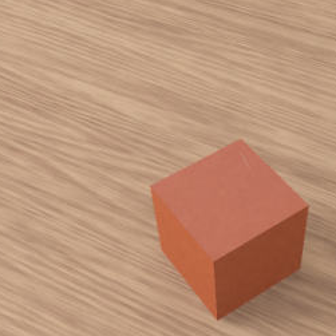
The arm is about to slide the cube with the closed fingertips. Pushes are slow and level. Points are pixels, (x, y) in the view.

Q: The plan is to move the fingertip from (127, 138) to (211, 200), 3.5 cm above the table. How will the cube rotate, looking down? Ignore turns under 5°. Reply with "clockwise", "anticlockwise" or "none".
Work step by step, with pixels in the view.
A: In the view, it goes mostly right.
The center of mass is at (229, 229). Projected to the push's height, it's at (228, 213).
The push's line passes through the center of mass.
Pushing right, through the center of mass, slides it with almost no turn.
Answer: none
